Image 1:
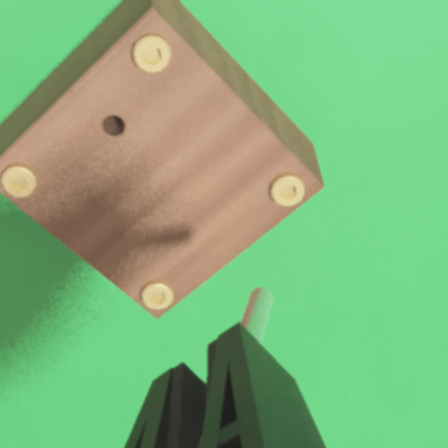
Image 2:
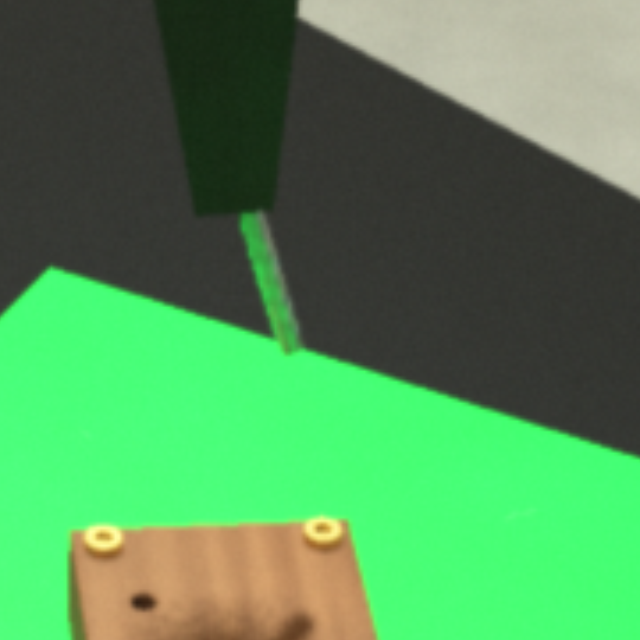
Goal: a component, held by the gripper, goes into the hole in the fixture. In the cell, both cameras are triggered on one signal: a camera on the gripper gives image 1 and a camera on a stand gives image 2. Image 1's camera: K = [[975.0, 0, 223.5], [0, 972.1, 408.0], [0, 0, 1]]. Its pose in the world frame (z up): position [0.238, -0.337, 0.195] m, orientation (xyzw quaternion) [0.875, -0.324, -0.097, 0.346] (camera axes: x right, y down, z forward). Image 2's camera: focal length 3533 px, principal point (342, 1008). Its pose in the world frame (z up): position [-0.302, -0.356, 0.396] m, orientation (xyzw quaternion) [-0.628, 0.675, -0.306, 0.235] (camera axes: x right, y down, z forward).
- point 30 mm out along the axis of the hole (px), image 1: (108, 207)
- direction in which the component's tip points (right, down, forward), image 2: [0.23, 0.66, 0.72]
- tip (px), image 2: (292, 349)
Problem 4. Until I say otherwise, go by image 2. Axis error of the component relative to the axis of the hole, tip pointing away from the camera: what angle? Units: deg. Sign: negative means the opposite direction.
+3
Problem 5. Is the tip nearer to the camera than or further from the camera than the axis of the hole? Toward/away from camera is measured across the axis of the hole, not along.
further
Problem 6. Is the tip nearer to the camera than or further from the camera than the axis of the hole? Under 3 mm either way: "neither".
further
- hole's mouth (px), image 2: (143, 601)
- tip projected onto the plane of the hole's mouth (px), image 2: (278, 554)
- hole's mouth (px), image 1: (113, 126)
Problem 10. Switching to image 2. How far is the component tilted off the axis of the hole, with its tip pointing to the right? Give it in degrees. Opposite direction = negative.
+17
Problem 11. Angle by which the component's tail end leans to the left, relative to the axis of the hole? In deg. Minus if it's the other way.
+17
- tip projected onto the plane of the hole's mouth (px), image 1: (244, 173)
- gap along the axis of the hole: 42.5 mm
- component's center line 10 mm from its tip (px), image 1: (254, 321)
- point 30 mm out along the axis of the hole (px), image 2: (148, 457)
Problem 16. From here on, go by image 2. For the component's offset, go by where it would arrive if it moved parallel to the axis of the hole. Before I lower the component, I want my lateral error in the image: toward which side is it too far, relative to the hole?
The right.
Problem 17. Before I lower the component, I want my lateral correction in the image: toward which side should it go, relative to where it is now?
The left.
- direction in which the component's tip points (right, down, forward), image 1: [0.15, -0.48, 0.86]
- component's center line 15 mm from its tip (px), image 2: (269, 277)
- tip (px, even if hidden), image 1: (261, 297)
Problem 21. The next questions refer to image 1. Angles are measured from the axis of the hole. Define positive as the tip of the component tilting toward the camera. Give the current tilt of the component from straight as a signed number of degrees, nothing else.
-13
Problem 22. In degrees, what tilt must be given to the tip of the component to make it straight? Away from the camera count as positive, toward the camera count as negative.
-13°
